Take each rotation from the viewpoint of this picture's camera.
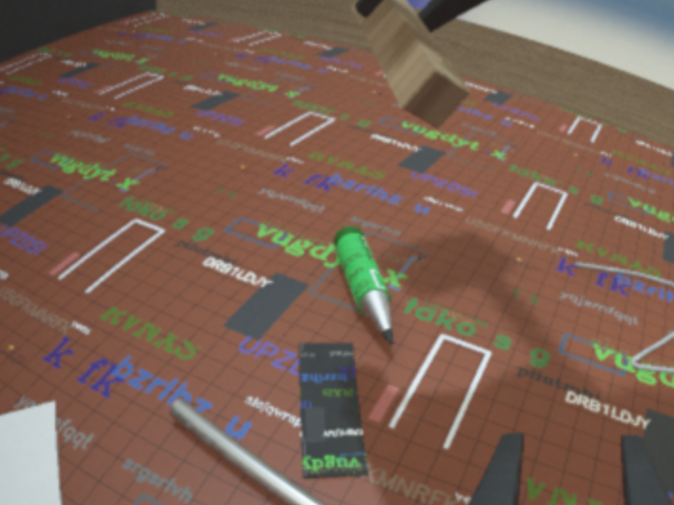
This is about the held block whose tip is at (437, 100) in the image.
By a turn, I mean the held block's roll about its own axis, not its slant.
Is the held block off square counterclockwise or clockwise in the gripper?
counterclockwise

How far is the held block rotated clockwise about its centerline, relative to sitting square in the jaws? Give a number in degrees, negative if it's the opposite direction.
-5
